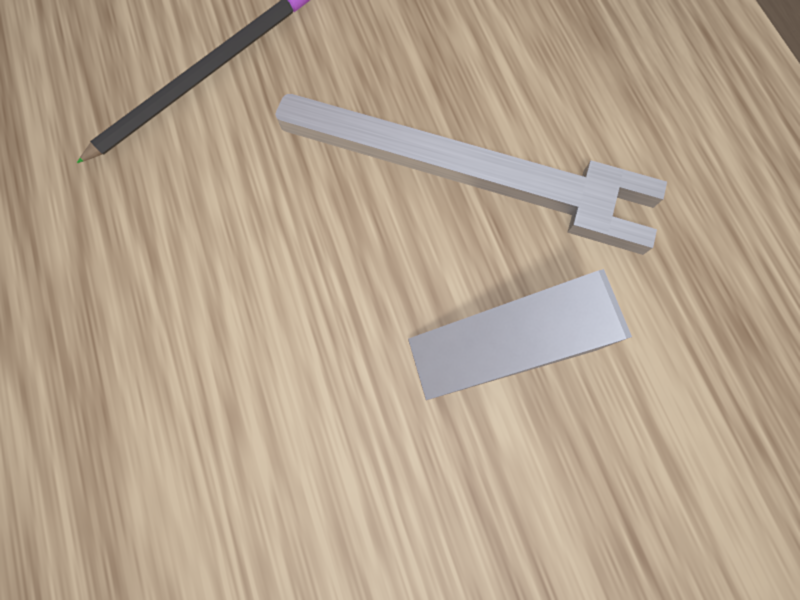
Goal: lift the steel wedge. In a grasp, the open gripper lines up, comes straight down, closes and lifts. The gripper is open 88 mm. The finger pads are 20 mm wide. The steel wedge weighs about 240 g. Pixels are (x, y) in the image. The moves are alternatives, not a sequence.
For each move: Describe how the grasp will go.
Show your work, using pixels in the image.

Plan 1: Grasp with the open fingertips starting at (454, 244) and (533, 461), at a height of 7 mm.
Way in: clear.
The fingers overlap it by 12 mm from their tips.
Width at the pads: 24 mm
Once gripped, the pads press on it head-on.
Weight: about 240 g
Center of mass: (531, 333), 14 mm horizontally from the middle of where it's gripped
The pads can hold that.
Answer: It's held firmly, and lifts cleanly.

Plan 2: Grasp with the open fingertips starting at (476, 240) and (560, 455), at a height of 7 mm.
Way in: clear.
The fingers overlap it by 17 mm from their tips.
Width at the pads: 24 mm
Once gripped, the pads press on it head-on.
Weight: about 240 g
Center of mass: (531, 333), 5 mm horizontally from the middle of where it's gripped
The pads can hold that.
Answer: It's held firmly, and lifts cleanly.

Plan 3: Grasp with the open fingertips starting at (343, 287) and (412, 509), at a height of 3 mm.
Way in: clear.
Between the pads: nothing. They close 8 mm to the side of it.
Answer: The fingers miss it, and close on air.

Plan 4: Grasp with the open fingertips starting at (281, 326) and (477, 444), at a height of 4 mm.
Way in: clear.
The fingers overlap it by 2 mm from their tips.
They only catch its edge, so the first finger pushes it aside.
Answer: A finger catches its edge, and pushes it aside.

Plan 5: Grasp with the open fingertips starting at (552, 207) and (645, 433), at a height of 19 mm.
Way in: clear.
The fingers overlap it by 12 mm from their tips.
Width at the pads: 24 mm
Once gripped, the pads press on it head-on.
Weight: about 240 g
Center of mass: (531, 333), 21 mm horizontally from the middle of where it's gripped
The pads can hold that.
Answer: It's held firmly, and lifts cleanly.
